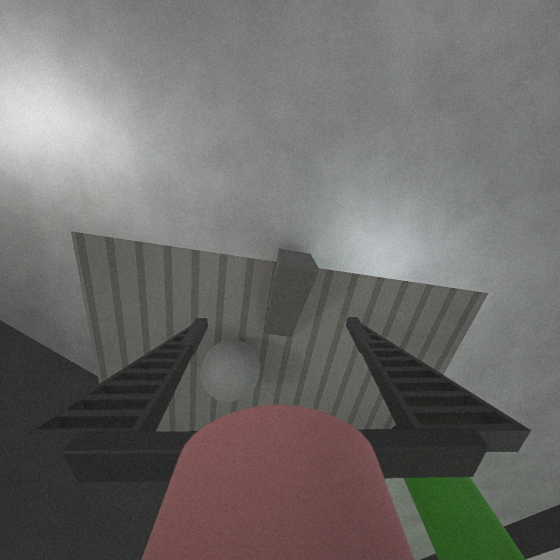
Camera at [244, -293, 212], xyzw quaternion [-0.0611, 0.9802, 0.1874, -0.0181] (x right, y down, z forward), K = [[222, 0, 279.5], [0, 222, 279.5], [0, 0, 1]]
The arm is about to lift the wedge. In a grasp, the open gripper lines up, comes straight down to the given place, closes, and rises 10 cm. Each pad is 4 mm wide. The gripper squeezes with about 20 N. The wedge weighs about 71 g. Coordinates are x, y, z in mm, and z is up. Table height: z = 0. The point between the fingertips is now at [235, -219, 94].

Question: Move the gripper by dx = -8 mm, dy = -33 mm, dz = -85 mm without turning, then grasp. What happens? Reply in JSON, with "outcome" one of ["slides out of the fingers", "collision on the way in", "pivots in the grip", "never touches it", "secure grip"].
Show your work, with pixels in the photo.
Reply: Open fingertips: [243, 241] and [336, 241]
Their height above the table: 10 mm
Way in: clear.
Between the pads: nothing. They close 6 mm to the side of it.
Answer: {"outcome": "never touches it"}
